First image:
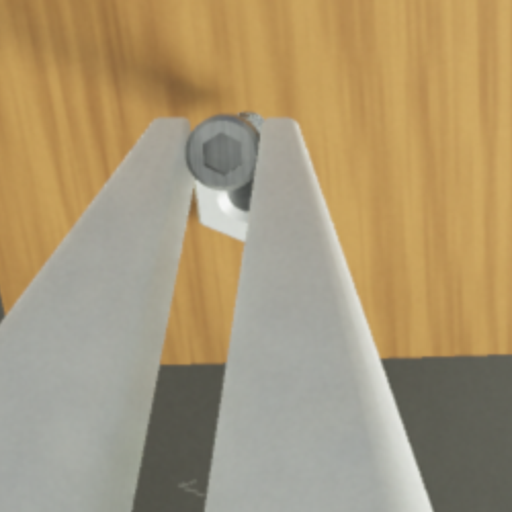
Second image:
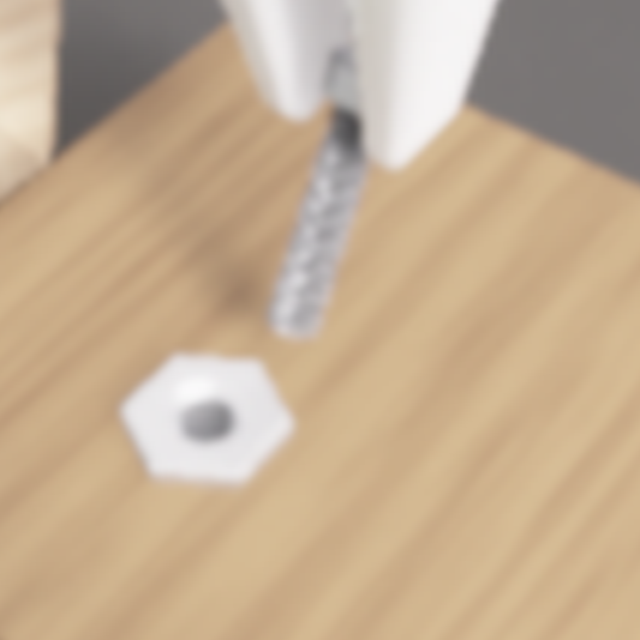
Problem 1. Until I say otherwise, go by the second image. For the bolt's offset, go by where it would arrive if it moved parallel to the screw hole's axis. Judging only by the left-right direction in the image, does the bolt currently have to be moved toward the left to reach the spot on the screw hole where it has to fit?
Yes

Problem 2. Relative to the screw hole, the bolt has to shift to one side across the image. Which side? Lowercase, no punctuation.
left

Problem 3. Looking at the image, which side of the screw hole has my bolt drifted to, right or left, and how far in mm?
Right, 7.9 mm

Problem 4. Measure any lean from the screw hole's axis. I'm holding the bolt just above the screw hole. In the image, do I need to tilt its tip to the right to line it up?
Yes

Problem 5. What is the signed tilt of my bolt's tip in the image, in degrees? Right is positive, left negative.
-16°

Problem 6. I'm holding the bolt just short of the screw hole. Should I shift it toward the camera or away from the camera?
I should shift it toward the camera.

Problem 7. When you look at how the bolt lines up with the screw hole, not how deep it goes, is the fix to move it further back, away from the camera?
No

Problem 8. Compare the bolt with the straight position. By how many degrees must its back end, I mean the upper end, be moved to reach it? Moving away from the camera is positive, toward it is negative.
-19°

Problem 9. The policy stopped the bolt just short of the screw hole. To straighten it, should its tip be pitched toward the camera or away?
Its tip should be pitched away from the camera.

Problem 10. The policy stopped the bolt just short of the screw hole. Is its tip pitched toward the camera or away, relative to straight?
Its tip is pitched toward the camera.
